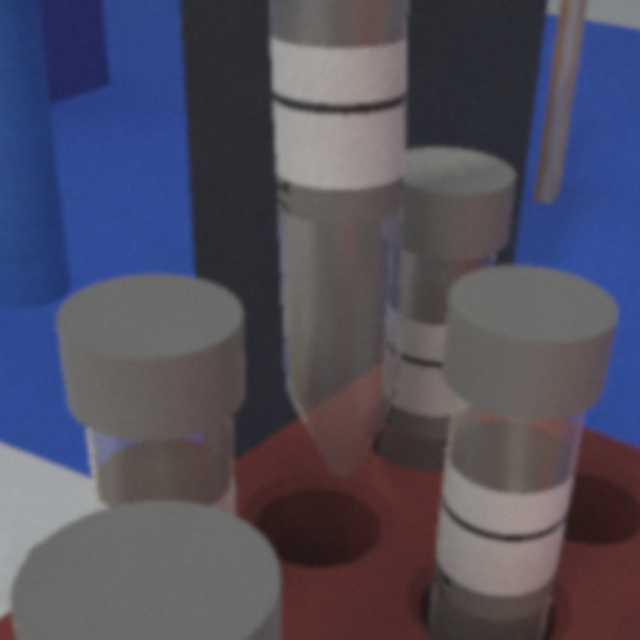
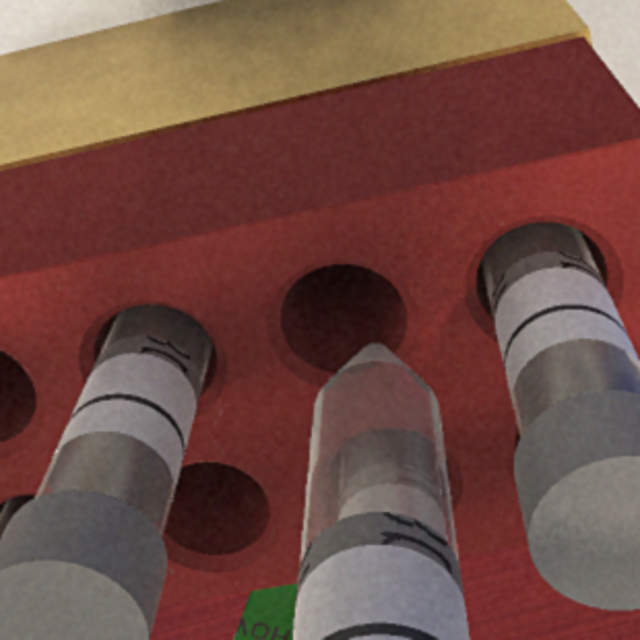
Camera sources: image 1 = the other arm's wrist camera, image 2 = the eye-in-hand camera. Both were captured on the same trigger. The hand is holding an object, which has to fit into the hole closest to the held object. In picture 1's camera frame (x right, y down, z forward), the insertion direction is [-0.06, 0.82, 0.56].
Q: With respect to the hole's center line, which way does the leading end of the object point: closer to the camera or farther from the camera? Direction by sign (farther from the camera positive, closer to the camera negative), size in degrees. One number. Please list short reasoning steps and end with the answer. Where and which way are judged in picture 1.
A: Leading end at [344, 469]
50 mm back along its center line: [340, 164]
If it were straight, that would be at [355, 171]
The difference has a component of 6.8 px farther from the camera
At about 2.55 px/mm, that's 6.8 / 2.55 = 2.7 mm
Its back end leans asin(2.7 / 50) = 3° that way, so its leading end points closer to the camera
Answer: -3

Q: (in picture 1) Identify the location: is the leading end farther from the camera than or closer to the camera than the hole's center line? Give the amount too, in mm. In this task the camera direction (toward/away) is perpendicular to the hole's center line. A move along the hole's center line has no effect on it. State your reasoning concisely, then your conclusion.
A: Picture 1: leading end at [344, 469], hole at [318, 517]
Picture 2: leading end at [375, 355], hole at [343, 327]
Let g be the gap along the axis, d the offset away from picture 1's camera, and s the offset to the right in picture 1
s ≈ 4.0 mm
In picture 1 it looks 7.8 mm out along the axis: 0.78 g + 0.62 d - 0.01 s = 7.8
In picture 2 it looks 4.1 mm out along the axis: 0.55 g - 0.66 d + 0.5 s = 4.1
Solving: g = 7.6 mm, d = 3.1 mm
Answer: 3.1 mm farther

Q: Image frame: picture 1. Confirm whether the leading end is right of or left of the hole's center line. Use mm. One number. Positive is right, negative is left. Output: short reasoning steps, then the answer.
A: Leading end at [344, 469], hole at [318, 517]
Gap along the axis ≈ 7.5 mm
Pushed straight in, it lands at [342, 506]
Its miss has a component of 24.1 px right
Scale that way ≈ 6.07 px/mm
Offset = 24.1 / 6.07 = 4.0 mm
Answer: +4.0

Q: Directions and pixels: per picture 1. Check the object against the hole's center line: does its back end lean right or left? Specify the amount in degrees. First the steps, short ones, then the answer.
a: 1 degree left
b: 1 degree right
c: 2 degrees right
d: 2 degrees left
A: Leading end at [344, 469]
50 mm back along its center line: [340, 164]
If it were straight, that would be at [355, 171]
The difference has a component of 14.9 px left
At about 7.32 px/mm, that's 14.9 / 7.32 = 2.0 mm
Its back end leans asin(2.0 / 50) = 2° that way, so its leading end points right
Answer: d
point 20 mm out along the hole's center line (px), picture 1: [320, 414]
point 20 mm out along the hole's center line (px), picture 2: [340, 407]
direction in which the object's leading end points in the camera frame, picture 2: [0.04, -0.26, 0.96]
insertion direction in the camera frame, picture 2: [0.04, -0.33, 0.94]
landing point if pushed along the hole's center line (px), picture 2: [375, 327]
